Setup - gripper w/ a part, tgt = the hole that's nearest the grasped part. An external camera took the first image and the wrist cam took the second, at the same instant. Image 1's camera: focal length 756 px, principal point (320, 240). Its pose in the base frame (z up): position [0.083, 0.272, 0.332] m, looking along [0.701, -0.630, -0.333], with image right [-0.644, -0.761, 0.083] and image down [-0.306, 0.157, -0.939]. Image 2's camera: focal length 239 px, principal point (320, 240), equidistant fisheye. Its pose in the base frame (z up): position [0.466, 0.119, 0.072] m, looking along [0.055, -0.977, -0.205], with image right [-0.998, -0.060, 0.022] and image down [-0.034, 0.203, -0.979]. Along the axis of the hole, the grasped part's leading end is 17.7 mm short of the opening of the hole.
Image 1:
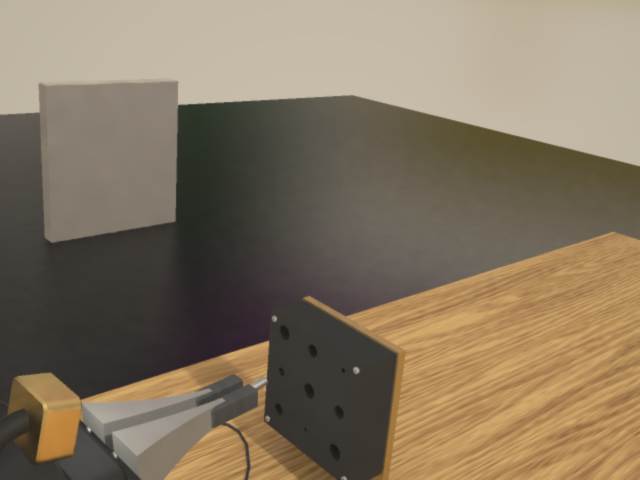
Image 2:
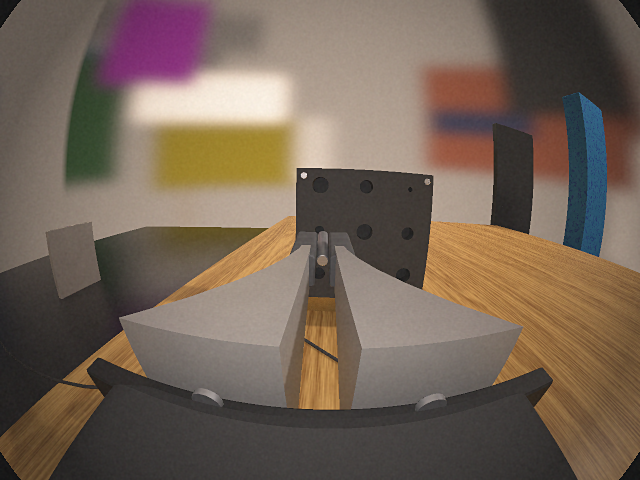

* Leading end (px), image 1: (265, 380)
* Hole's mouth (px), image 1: (281, 371)
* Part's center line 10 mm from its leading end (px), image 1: (254, 386)
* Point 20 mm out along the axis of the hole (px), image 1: (260, 379)
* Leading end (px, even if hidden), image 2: (323, 235)
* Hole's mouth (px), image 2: (319, 230)
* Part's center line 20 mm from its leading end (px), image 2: (322, 248)
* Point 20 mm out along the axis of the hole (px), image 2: (317, 235)
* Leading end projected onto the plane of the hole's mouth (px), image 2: (324, 230)
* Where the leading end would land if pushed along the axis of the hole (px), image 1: (284, 373)

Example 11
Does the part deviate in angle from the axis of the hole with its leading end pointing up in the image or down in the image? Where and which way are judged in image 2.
Up

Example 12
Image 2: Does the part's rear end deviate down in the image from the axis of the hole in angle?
Yes

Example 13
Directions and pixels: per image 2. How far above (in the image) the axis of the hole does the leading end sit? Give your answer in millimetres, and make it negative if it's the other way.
-0.2

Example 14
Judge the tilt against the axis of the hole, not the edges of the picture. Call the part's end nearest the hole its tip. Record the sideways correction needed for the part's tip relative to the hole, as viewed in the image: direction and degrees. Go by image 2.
Right, 2°

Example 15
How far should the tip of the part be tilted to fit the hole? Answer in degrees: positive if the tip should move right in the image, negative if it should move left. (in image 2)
+2°
